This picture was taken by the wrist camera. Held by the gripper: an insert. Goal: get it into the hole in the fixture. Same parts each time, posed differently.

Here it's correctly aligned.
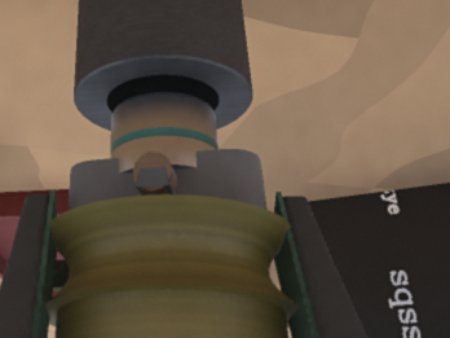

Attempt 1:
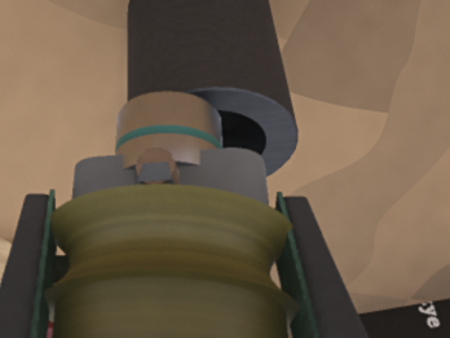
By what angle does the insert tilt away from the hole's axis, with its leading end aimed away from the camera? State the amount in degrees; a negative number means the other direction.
-8
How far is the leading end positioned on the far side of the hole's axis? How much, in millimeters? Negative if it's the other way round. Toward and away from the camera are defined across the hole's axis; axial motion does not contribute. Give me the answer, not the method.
-12.1
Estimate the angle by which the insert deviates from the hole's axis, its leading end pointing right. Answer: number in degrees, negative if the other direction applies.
3
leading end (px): x=168, y=117
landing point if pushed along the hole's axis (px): x=168, y=110

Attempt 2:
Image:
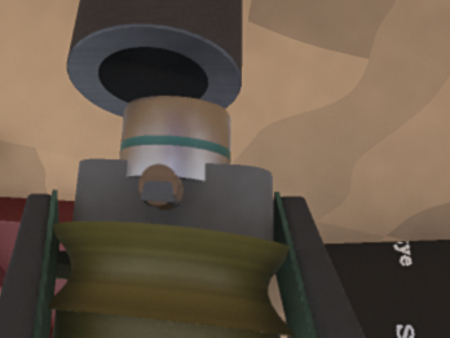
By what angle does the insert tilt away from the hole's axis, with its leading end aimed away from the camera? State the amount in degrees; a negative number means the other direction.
-15
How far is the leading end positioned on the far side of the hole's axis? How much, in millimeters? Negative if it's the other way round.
-2.1
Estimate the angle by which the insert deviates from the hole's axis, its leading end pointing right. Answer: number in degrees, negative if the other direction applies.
-2
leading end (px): x=177, y=111
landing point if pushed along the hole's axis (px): x=179, y=77

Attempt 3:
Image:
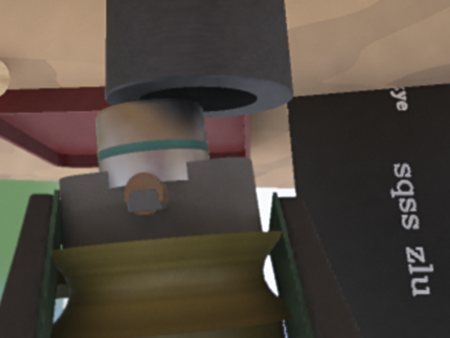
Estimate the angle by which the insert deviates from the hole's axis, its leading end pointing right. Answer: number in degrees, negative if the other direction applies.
-5
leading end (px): x=148, y=110
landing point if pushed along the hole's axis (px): x=148, y=100

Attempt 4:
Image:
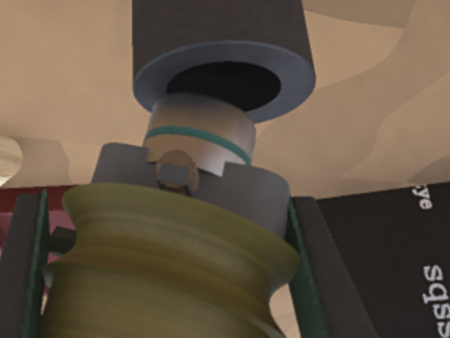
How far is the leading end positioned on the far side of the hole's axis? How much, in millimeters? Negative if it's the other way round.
2.6
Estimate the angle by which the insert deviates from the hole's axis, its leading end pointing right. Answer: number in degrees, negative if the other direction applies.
15
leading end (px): x=204, y=118
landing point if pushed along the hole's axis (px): x=203, y=97
